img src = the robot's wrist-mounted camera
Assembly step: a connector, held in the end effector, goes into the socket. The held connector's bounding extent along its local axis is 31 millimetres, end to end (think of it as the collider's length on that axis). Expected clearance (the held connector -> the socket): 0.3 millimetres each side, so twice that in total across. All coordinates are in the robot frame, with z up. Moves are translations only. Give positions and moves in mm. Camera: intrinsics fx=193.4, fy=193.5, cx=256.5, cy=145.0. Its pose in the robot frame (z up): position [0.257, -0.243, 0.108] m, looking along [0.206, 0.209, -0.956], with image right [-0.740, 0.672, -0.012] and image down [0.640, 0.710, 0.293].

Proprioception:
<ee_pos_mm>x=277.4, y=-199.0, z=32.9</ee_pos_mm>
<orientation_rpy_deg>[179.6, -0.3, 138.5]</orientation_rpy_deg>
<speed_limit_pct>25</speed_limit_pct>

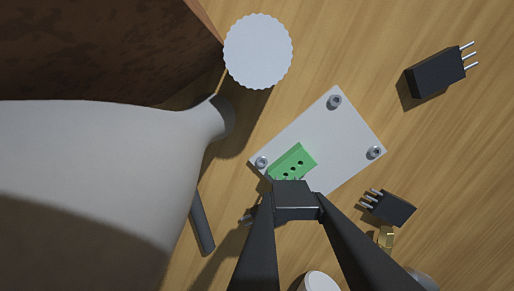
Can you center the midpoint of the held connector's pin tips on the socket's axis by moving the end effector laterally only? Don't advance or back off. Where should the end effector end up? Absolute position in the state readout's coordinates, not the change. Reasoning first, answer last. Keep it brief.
Now at x=277.4, y=-199.0, z=32.9
Move by x=-5.4, y=-0.5, z=0.0
x: 277.4 - 5.4 = 272.0
y: -199.0 - 0.5 = -199.5
z: 32.9 + 0.0 = 32.9
Answer: x=272.0, y=-199.5, z=32.9
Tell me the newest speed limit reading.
25%
